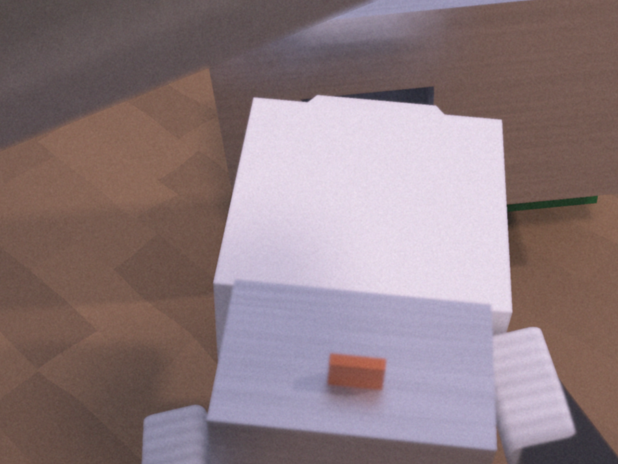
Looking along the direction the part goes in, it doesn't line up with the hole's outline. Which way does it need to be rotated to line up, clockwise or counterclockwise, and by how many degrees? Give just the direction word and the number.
counterclockwise 7
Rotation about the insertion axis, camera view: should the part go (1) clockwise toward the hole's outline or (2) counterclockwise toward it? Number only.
2
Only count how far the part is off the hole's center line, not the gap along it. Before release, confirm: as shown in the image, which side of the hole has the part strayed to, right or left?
Right
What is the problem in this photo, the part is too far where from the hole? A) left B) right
B
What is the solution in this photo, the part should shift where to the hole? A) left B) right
A
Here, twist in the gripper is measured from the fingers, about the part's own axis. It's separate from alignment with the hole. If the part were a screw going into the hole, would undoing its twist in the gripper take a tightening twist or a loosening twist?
It would take a loosening twist of 16 degrees.
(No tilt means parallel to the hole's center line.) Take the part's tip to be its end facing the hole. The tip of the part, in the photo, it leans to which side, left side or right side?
right
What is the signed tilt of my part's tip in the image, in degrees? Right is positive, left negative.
9°
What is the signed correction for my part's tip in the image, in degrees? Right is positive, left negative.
-9°
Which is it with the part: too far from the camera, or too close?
Too close to the camera, 8.9 mm.
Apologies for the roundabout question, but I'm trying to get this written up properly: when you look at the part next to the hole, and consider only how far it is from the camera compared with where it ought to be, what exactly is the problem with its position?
It's too close to the camera
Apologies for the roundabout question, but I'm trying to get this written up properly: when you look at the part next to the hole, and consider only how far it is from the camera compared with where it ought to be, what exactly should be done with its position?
Move it farther from the camera
